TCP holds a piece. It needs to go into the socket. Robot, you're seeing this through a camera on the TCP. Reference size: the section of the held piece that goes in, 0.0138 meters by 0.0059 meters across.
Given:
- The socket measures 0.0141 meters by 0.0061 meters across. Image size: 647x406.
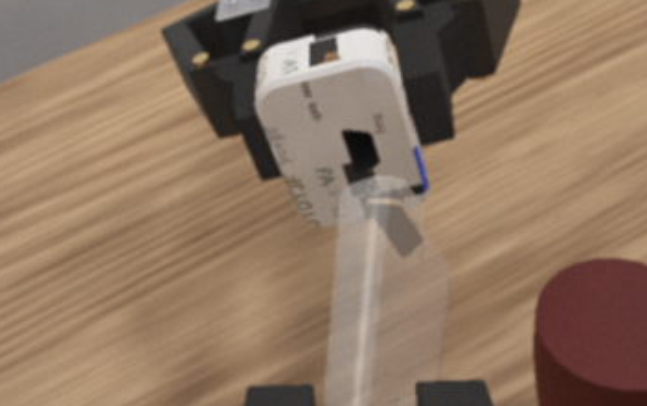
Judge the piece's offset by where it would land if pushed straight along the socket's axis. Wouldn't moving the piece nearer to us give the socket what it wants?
No

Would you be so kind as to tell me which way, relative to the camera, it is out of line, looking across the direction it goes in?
Toward the camera

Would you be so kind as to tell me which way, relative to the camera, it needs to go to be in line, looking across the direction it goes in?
Away from the camera

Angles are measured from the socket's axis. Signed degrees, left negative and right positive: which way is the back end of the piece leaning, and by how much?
-10°

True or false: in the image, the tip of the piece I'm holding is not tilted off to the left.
True

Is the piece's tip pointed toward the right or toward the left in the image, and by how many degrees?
Toward the right, 10°

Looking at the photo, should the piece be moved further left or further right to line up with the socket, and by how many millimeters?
Further left, 7 mm

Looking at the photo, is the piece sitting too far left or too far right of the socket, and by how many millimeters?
Too far right, 7 mm

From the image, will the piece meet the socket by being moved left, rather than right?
Yes

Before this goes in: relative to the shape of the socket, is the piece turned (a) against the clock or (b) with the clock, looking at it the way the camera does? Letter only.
a

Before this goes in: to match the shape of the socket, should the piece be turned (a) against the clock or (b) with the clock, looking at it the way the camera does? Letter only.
b

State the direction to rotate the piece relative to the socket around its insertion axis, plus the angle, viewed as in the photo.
clockwise, 16°

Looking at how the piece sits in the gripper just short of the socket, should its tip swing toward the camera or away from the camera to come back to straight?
Its tip should swing 4° toward the camera.

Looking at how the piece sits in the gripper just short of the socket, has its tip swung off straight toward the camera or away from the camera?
Its tip has swung 4° away from the camera.
